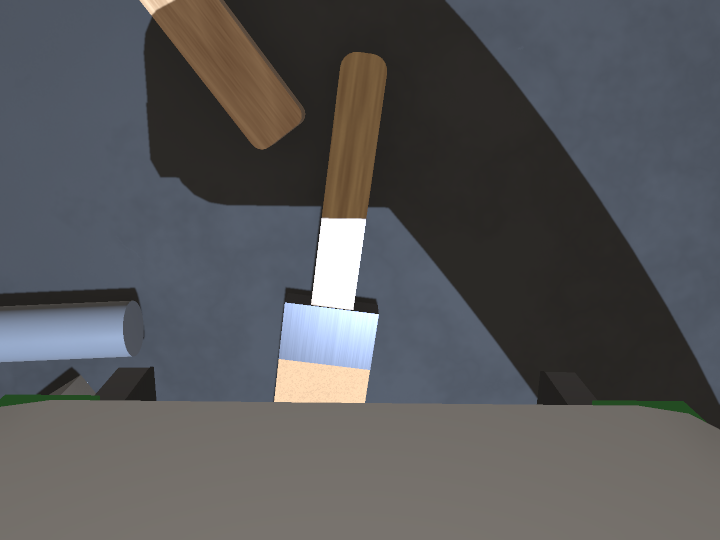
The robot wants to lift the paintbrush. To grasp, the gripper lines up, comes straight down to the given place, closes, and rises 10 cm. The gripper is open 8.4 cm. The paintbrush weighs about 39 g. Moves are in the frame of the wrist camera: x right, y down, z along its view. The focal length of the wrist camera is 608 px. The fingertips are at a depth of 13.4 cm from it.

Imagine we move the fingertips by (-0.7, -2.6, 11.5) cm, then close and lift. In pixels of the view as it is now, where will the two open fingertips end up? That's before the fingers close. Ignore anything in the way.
(234, 268) and (440, 271)

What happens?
The fingers miss it, and close on air.

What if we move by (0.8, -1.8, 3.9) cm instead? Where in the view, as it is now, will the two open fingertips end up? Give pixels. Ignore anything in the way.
(231, 295) and (527, 299)

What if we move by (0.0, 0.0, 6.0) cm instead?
(219, 349) and (483, 352)

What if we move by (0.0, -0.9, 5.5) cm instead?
(215, 323) and (486, 327)
